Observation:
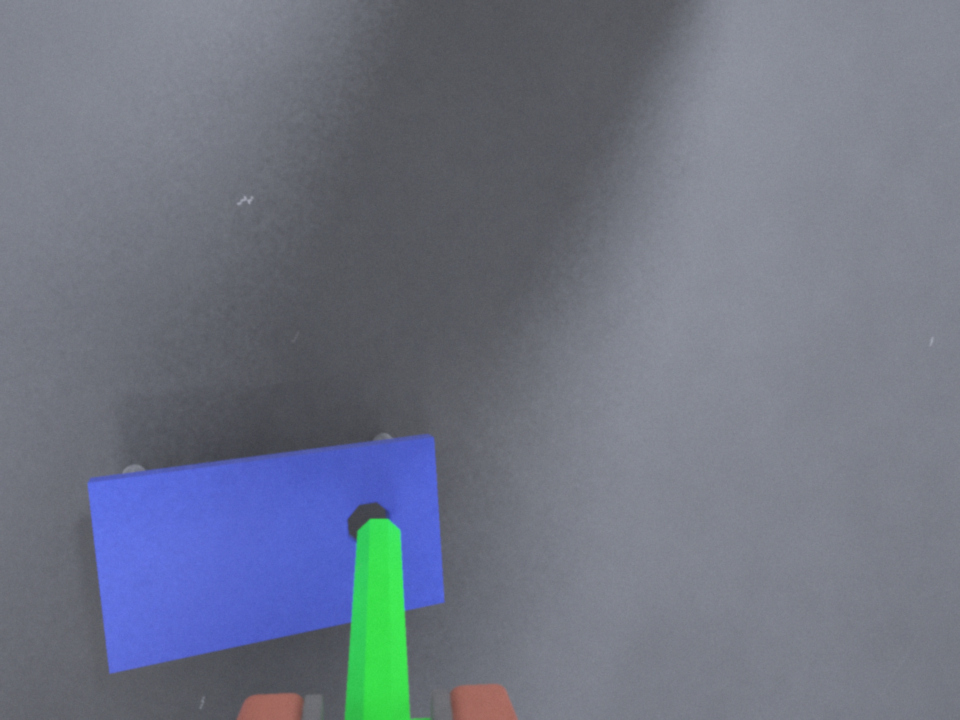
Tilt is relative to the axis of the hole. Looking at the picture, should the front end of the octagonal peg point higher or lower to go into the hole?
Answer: lower
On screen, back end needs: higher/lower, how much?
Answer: Higher, 8.8°
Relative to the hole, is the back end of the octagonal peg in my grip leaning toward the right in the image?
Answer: No
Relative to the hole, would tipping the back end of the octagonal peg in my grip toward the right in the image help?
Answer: Yes
